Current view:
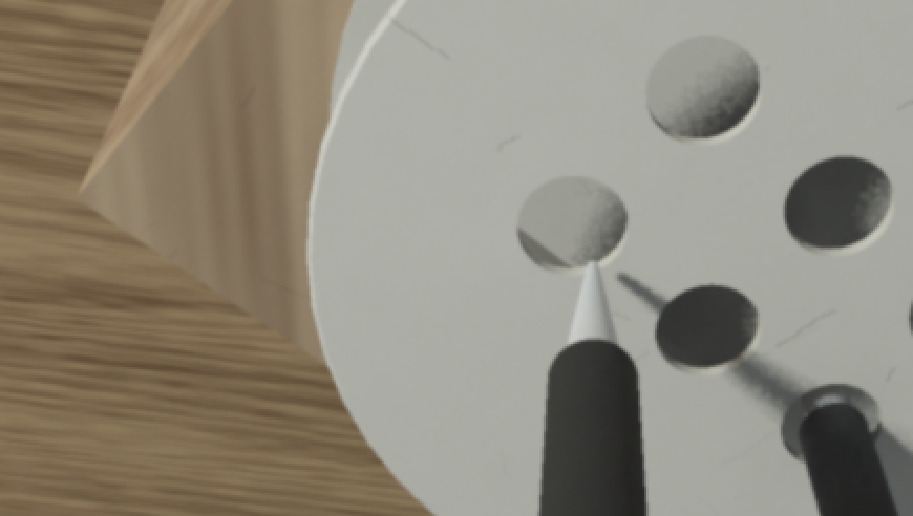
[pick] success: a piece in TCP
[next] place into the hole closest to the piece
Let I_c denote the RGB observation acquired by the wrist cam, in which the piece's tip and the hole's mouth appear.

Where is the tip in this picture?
(593, 266)
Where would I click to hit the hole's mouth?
(572, 226)
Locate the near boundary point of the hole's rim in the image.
(567, 176)
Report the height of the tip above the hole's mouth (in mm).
2.9
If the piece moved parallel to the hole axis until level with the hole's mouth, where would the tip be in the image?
(591, 252)
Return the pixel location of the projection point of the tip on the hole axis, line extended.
(574, 240)
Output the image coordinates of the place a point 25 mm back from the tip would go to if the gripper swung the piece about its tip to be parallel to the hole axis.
(608, 407)
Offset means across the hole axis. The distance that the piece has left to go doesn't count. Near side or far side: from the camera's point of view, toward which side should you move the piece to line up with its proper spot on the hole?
Near side
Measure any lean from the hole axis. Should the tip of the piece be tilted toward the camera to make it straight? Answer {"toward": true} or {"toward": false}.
{"toward": true}
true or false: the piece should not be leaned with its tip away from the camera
true
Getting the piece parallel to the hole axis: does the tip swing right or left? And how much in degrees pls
2 degrees left
